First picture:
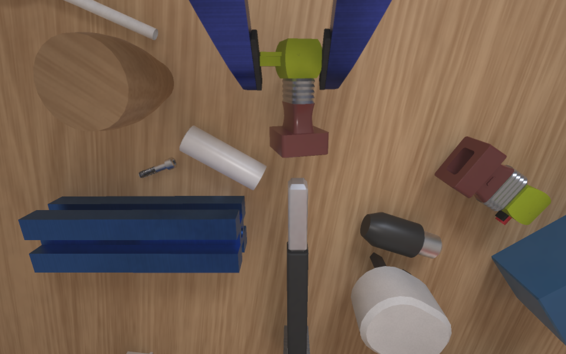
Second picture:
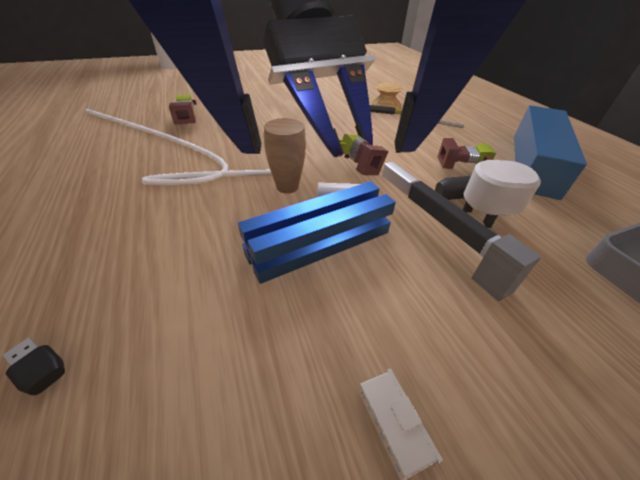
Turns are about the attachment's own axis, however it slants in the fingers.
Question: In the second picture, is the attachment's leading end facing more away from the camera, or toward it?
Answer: toward
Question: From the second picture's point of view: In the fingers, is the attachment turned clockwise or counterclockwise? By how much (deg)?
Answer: 17° clockwise
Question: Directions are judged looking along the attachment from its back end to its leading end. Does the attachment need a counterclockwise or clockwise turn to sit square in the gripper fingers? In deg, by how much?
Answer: 17° clockwise
